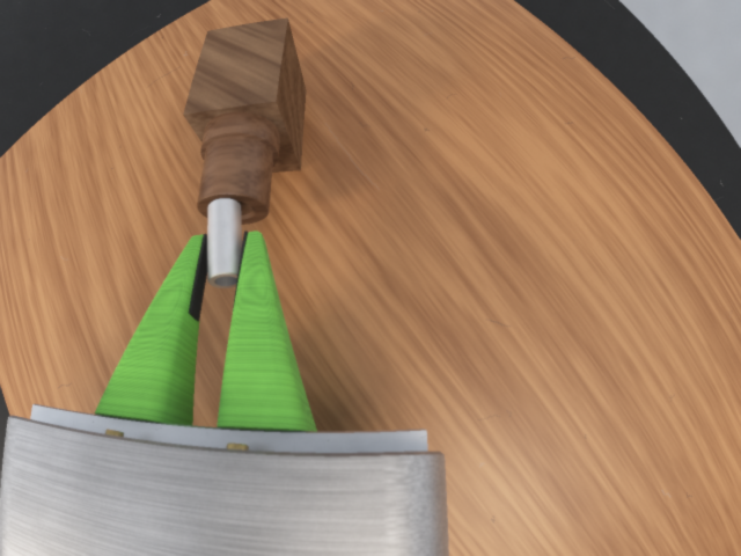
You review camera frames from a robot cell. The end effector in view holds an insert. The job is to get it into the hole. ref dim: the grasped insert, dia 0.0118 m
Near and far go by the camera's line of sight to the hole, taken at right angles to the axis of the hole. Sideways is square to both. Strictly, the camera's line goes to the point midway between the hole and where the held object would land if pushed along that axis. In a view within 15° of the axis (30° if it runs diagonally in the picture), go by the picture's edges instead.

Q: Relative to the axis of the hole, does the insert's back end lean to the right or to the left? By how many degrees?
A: Right, 6 degrees

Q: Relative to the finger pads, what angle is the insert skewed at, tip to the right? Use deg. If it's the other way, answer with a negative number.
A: -9

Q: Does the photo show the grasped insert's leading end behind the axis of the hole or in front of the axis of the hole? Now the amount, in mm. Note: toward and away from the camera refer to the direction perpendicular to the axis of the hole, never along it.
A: In front, 6.7 mm

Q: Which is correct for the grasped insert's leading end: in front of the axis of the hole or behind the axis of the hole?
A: In front

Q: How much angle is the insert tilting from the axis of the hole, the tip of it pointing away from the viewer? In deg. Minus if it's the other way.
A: 10

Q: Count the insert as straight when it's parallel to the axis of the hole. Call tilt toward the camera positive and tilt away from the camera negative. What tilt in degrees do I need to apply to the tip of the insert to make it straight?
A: +10°
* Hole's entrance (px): (232, 210)
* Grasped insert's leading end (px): (224, 208)
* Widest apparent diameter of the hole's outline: 40 px
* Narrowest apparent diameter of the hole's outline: 17 px
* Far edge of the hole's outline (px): (231, 218)
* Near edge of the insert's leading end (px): (225, 198)
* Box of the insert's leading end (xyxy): [207, 198, 240, 217]
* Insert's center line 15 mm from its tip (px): (224, 245)
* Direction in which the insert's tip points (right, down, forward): [-0.18, -0.90, 0.39]
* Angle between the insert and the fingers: 10 degrees
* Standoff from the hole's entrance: 2.5 mm
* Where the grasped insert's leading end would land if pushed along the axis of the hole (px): (225, 202)
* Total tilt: 12 degrees
